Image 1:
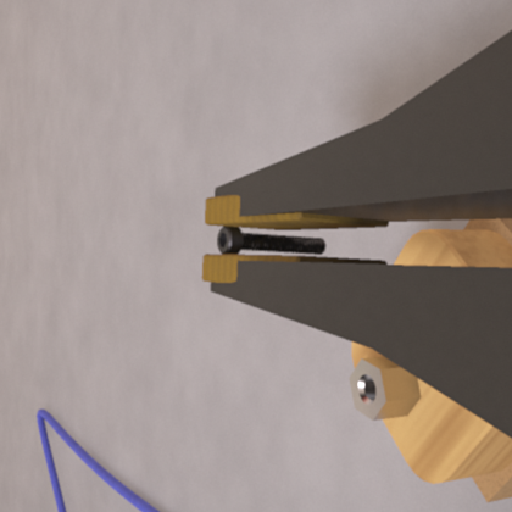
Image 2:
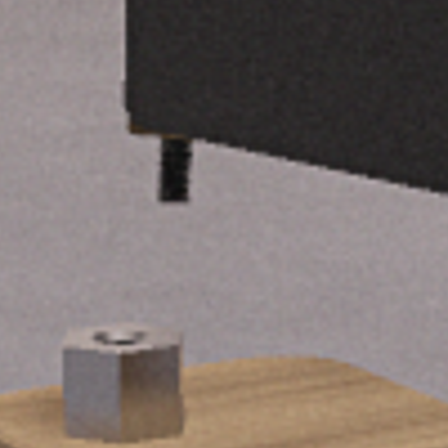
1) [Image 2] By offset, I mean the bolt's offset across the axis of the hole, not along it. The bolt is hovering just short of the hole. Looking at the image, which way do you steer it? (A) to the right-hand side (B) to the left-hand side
B

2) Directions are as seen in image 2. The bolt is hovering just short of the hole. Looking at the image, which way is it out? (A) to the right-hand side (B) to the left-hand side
A

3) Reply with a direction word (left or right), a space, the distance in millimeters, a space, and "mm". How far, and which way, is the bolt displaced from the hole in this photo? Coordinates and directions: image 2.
right 6.1 mm

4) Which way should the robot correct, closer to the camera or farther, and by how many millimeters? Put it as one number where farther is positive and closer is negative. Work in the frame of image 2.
-32.8 mm
